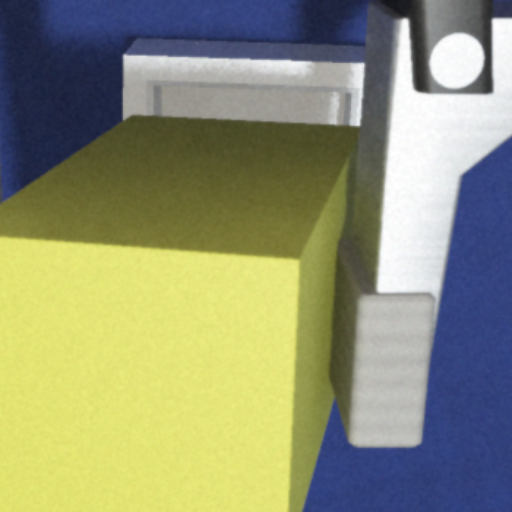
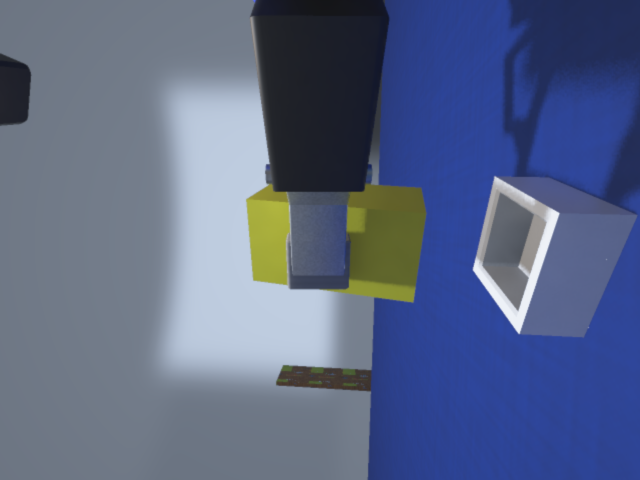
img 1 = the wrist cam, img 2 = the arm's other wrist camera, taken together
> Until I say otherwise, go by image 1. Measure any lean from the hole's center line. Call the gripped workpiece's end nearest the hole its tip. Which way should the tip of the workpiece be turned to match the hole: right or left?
Left
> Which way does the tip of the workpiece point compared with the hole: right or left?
Right
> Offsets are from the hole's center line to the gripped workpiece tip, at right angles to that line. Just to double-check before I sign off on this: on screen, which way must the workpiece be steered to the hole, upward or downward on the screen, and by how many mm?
Downward, 1.6 mm
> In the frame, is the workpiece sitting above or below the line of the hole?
Above
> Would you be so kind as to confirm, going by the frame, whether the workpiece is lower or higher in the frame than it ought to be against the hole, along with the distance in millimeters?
Higher, 1.6 mm
